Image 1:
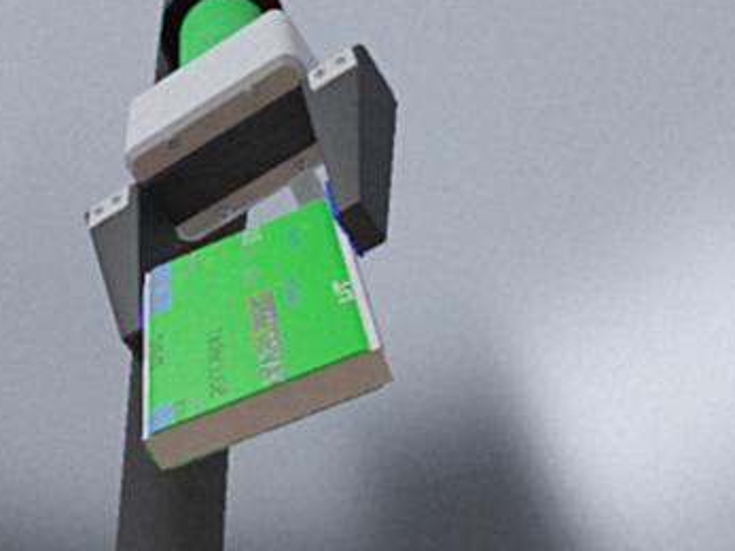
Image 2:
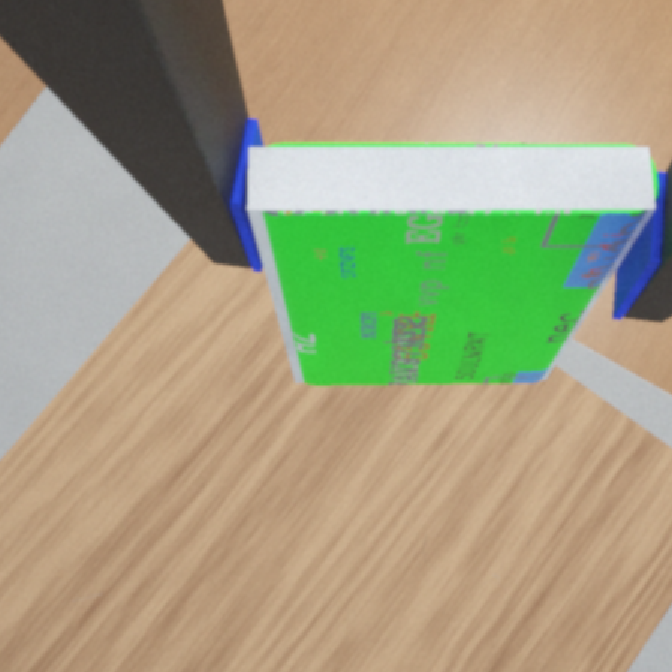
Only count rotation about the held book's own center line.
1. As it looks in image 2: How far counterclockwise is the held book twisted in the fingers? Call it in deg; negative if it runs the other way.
9.1

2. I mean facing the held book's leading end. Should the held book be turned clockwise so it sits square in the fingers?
No

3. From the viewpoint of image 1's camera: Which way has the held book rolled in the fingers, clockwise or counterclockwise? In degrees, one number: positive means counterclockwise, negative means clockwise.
-9.1

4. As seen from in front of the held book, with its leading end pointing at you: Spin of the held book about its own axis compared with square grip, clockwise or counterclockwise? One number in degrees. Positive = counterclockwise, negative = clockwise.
-9.1
